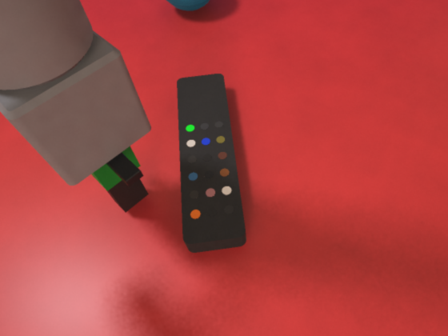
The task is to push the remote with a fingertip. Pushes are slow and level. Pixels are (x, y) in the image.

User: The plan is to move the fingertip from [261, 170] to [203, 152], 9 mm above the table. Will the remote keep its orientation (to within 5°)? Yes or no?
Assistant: No
